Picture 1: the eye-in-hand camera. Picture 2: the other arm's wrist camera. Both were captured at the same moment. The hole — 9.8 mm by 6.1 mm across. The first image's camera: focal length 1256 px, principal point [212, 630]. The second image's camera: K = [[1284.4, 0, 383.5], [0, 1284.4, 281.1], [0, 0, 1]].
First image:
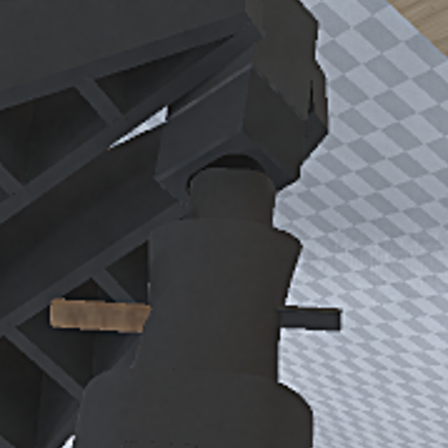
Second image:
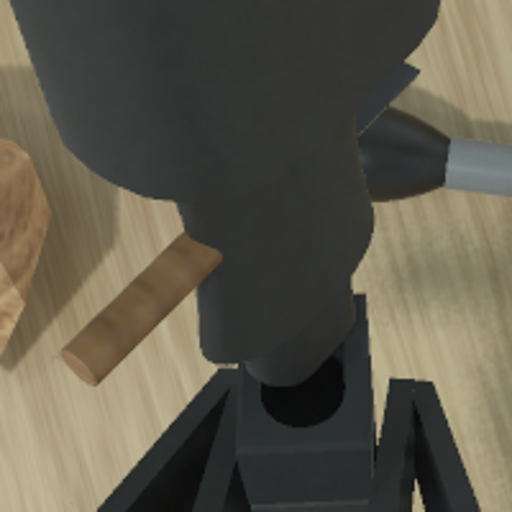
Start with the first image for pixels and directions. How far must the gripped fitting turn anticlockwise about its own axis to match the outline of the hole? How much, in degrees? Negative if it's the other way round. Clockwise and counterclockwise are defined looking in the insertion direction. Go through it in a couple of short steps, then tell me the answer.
Across its tip, its midline runs from [193, 185] to [274, 189]
Matched to the hole, that would run from [203, 205] to [264, 169]
So it's rolled about 39° clockwise
So: 39
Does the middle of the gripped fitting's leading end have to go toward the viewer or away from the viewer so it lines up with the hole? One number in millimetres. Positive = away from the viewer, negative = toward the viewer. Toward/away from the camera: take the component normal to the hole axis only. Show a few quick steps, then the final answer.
The first image: tip at [233, 187], hole at [225, 182]
The second image: tip at [299, 336], hole at [302, 368]
Let g be the gap along the axis, d the offset away from the first image's camera, and s the offset to the right in the first image
s ≈ 1.0 mm
In the first image it looks 0.4 mm out along the axis: 0.72 g + 0.7 d = 0.4
In the second image it looks 2.3 mm out along the axis: 0.51 g - 0.72 d + 0.47 s = 2.3
Solving: g = 1.8 mm, d = -1.3 mm
So: 1.3
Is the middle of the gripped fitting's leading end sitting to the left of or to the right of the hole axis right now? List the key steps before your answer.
Tip at [233, 187], hole at [225, 182]
Gap along the axis ≈ 1.8 mm
Pushed straight in, it lands at [235, 175]
Its miss has a component of 8.9 px to the right
Scale that way ≈ 9.12 px/mm
Offset = 8.9 / 9.12 = 1.0 mm
So: Right
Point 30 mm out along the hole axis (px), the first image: [189, 407]
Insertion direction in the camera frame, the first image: [0.12, -0.90, 0.42]
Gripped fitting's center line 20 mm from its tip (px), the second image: [270, 159]
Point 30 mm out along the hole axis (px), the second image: [256, 84]
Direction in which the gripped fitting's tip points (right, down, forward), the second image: [0.03, 0.56, 0.83]
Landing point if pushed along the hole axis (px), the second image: [301, 349]
